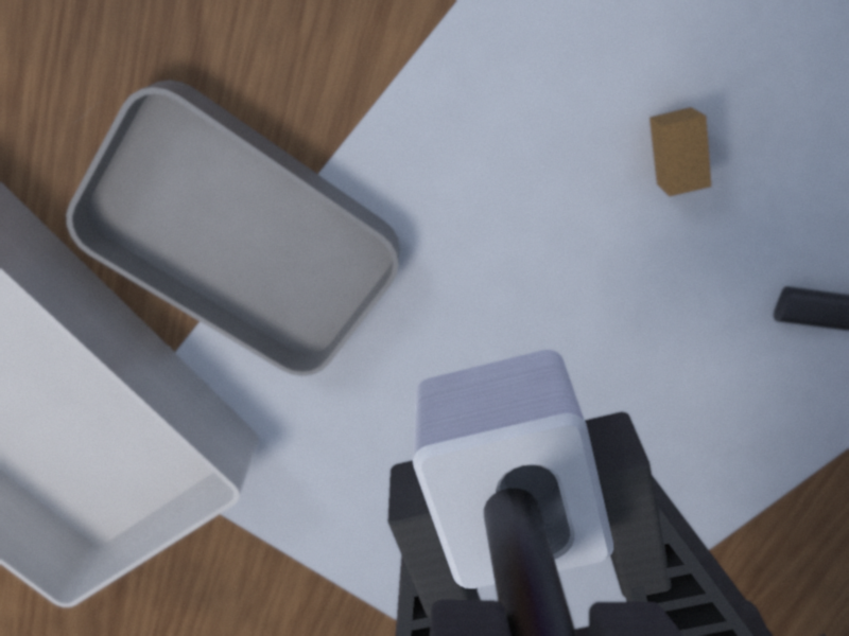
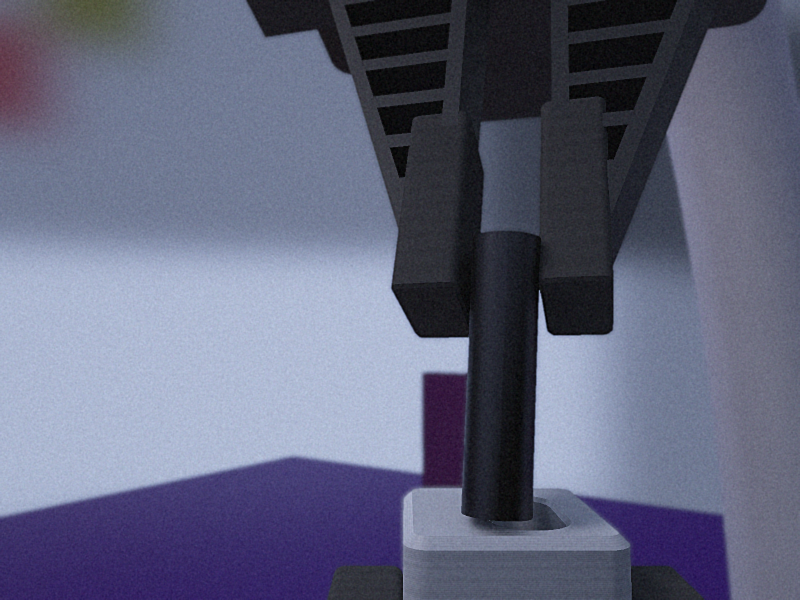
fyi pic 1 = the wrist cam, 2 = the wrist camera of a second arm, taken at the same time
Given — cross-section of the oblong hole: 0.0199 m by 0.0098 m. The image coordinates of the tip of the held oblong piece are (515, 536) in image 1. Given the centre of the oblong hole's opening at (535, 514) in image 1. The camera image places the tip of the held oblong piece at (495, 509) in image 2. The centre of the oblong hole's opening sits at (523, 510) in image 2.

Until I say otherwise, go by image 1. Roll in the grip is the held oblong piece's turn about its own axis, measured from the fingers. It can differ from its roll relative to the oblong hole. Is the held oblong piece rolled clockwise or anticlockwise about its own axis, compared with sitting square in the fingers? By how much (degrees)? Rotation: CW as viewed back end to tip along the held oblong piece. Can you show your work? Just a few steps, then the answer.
Across its tip, its midline runs from (487, 541) to (542, 532)
Square in the fingers, that would run from (487, 537) to (542, 536)
So it's rolled about 10° anticlockwise
=> Anticlockwise, 10°

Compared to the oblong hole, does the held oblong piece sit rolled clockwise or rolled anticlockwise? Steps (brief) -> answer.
Across its tip, its midline runs from (487, 541) to (542, 532)
Matched to the oblong hole, that would run from (488, 543) to (542, 530)
So it's rolled about 6° clockwise
=> Clockwise

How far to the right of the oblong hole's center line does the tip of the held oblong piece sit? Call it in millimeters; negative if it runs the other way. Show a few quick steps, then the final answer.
Tip at (515, 536), oblong hole at (535, 514)
Gap along the axis ≈ 0.9 mm
Pushed straight in, it lands at (514, 533)
Its miss has a component of 24.0 px to the left
Scale that way ≈ 5.94 px/mm
Offset = 24.0 / 5.94 = 4.0 mm
=> -4.0

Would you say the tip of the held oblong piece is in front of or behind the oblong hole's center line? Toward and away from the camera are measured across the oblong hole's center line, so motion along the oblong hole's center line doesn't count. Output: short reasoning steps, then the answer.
Image 1: tip at (515, 536), oblong hole at (535, 514)
Image 2: tip at (495, 509), oblong hole at (523, 510)
Let g be the gap along the axis, d the offset away from image 1's camera, and s the offset to the right in image 1
s ≈ -4.0 mm
In image 1 it looks 3.0 mm out along the axis: 0.65 g + 0.76 d + 0.02 s = 3.0
In image 2 it looks 0.1 mm out along the axis: 0.97 g - 0.22 d + 0.02 s = 0.1
Solving: g = 0.9 mm, d = 3.3 mm
=> Behind

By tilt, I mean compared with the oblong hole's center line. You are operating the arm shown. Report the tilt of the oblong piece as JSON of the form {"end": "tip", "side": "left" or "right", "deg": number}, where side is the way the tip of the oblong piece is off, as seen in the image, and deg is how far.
{"end": "tip", "side": "left", "deg": 3}

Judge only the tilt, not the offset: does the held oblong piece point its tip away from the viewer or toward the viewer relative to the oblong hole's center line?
Away

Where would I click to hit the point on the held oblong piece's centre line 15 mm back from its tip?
(529, 599)

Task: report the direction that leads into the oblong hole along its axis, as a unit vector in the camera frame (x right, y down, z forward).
[0.00, -0.43, 0.90]

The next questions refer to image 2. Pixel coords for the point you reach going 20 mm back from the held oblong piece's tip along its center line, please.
(500, 365)

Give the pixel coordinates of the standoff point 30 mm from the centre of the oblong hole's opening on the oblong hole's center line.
(520, 302)

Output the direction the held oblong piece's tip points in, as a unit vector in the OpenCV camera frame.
[-0.06, 0.99, -0.13]

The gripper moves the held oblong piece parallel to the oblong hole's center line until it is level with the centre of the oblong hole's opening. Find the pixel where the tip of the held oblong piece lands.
(495, 515)

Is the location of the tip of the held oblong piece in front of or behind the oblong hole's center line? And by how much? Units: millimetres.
In front, 3.5 mm

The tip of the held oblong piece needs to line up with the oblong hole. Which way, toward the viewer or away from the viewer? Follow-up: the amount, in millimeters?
Away, 3.5 mm
